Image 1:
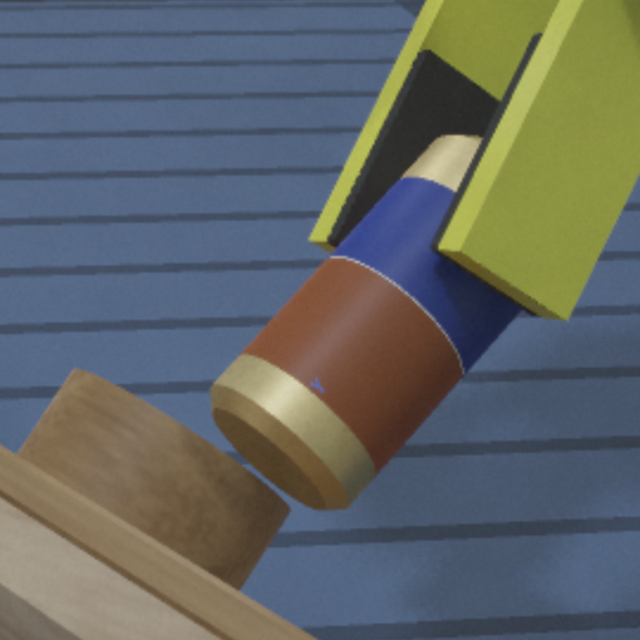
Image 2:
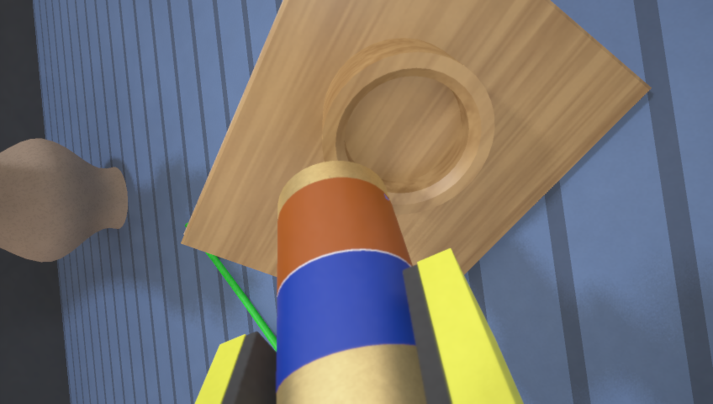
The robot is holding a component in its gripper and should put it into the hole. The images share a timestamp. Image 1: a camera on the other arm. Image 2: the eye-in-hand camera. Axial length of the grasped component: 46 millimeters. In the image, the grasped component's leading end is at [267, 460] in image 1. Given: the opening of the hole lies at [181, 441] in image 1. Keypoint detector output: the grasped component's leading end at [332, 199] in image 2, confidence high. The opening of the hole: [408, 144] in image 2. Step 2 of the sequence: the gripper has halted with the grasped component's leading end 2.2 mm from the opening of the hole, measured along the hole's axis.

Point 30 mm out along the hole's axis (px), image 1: [304, 252]
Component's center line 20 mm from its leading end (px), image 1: [374, 340]
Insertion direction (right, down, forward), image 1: [-0.54, 0.84, -0.06]
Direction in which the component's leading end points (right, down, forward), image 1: [-0.66, 0.74, -0.15]
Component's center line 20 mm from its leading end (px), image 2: [346, 279]
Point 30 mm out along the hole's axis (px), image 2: [453, 242]
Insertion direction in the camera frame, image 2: [-0.07, -0.55, 0.83]
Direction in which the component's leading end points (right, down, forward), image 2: [-0.16, -0.67, 0.73]
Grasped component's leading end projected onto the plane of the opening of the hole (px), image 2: [332, 193]
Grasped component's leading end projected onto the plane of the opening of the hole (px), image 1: [258, 475]
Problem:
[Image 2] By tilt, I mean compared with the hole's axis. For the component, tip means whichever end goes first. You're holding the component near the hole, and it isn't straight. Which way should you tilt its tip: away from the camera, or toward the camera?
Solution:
away
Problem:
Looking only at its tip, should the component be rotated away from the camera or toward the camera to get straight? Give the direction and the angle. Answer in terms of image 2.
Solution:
Away from the camera, 10°
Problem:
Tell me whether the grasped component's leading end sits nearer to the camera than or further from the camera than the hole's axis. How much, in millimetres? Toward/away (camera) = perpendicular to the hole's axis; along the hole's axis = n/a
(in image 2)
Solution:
8 mm further
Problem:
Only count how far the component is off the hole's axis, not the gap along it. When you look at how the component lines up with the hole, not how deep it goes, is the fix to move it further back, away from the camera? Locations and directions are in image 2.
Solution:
No
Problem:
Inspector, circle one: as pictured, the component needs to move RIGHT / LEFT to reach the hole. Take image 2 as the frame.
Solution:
Right
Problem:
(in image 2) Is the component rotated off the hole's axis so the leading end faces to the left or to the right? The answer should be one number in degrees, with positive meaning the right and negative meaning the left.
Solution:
-3
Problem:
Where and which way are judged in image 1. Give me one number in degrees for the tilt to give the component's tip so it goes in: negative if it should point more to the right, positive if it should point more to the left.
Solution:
-9°
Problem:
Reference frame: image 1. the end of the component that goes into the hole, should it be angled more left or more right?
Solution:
right
